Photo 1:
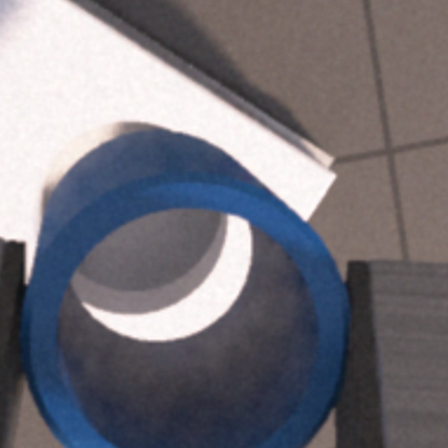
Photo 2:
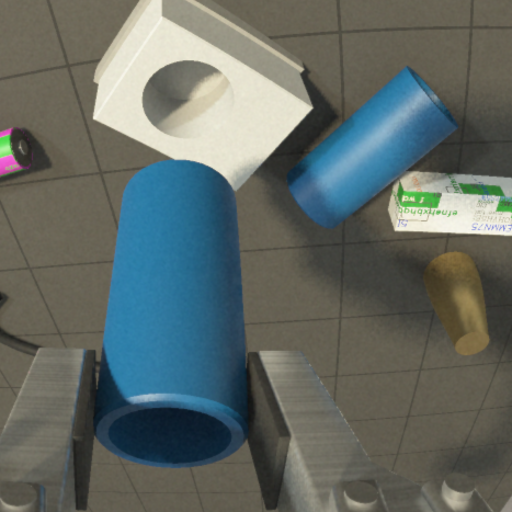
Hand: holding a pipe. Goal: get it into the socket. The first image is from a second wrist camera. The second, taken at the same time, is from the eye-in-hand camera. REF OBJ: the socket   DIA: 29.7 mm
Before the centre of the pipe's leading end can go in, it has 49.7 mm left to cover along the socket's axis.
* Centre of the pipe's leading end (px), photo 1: [158, 248]
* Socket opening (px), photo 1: [130, 218]
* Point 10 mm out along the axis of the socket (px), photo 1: [129, 226]
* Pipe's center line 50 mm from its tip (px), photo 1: [179, 311]
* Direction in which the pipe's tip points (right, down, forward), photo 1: [-0.11, -0.14, 0.98]
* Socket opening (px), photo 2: [188, 100]
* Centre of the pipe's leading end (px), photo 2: [179, 205]
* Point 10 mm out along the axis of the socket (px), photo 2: [189, 117]
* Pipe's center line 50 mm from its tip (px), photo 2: [173, 368]
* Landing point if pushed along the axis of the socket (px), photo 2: [175, 105]
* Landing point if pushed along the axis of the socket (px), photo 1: [158, 208]
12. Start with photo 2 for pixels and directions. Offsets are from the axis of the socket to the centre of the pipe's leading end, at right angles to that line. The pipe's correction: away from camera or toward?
Toward the camera.
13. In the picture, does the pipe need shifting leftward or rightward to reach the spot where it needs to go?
It needs shifting rightward.
